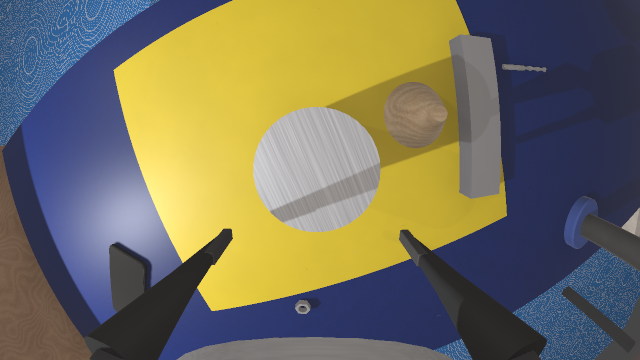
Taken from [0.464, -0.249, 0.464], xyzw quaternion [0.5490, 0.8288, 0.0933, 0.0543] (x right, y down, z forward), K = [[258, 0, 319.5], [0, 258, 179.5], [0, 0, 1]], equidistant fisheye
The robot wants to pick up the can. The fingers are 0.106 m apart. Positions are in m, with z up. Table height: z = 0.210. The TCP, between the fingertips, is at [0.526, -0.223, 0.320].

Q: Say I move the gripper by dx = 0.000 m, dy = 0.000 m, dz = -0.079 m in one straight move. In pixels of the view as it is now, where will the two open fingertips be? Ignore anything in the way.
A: [258, 198] and [373, 199]

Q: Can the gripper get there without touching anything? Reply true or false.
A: true

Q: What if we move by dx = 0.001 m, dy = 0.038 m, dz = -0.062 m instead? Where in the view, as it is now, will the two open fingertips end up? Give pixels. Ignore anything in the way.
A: [294, 221] and [413, 220]

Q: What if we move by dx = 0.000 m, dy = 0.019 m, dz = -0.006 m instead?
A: [260, 241] and [419, 239]

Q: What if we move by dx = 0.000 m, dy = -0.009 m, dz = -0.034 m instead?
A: [235, 211] and [376, 212]

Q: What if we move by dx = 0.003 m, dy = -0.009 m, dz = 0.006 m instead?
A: [215, 235] and [387, 238]
